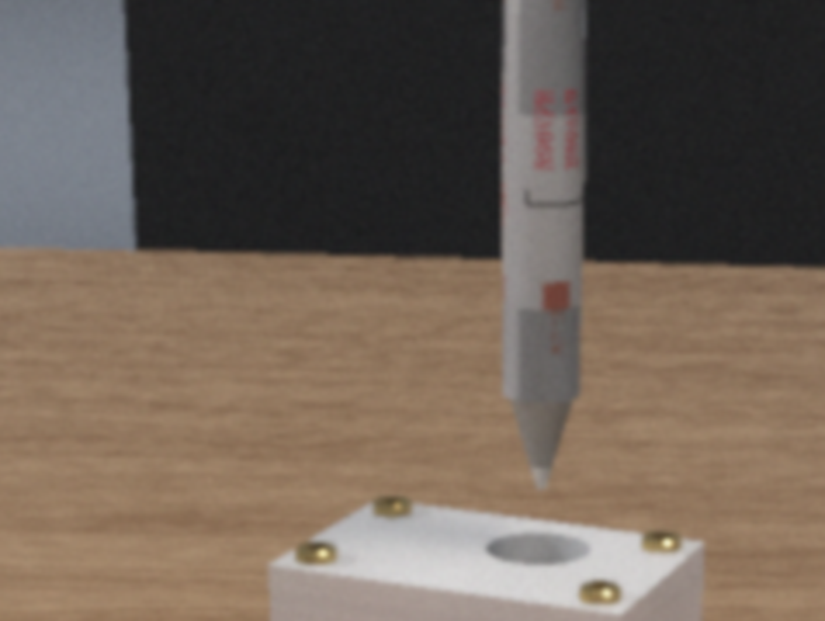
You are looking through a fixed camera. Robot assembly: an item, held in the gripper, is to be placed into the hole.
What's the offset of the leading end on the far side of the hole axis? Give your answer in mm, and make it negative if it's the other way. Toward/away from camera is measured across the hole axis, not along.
1

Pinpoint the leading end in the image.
(541, 488)

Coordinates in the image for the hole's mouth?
(538, 548)

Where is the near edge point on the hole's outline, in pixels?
(538, 565)

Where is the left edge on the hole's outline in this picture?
(485, 548)

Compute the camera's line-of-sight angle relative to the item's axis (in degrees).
73

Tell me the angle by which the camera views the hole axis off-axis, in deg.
72

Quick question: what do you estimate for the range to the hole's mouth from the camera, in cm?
41.8 cm

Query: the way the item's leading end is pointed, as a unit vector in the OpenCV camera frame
[-0.04, 0.94, 0.33]

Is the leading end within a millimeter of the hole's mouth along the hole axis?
No

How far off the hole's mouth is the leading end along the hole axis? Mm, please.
10 mm

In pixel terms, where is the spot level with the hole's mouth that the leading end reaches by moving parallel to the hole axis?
(540, 546)

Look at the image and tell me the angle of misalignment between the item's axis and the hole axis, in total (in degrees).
0
